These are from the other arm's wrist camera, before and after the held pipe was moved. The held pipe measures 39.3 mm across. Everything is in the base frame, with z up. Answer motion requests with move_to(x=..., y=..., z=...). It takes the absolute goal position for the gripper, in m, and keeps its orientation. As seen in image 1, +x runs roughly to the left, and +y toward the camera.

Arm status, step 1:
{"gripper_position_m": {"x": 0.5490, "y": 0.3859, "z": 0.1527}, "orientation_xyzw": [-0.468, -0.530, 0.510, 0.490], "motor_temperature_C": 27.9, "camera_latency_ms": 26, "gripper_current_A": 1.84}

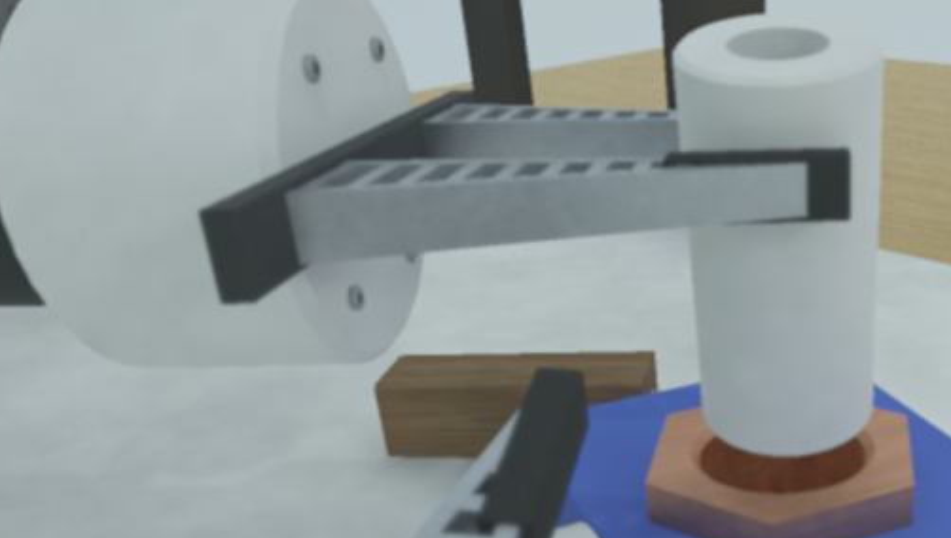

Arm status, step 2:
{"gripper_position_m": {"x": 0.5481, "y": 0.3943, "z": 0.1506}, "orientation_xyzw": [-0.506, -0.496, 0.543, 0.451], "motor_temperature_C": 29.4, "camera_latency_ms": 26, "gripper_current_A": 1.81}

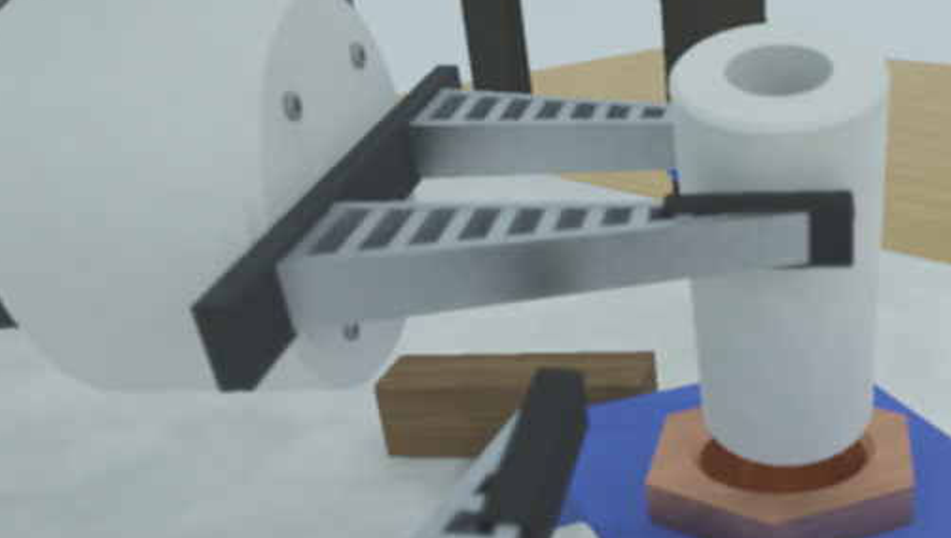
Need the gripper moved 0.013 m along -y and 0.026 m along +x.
move_to(x=0.5741, y=0.3813, z=0.1506)
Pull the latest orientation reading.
[-0.506, -0.496, 0.543, 0.451]
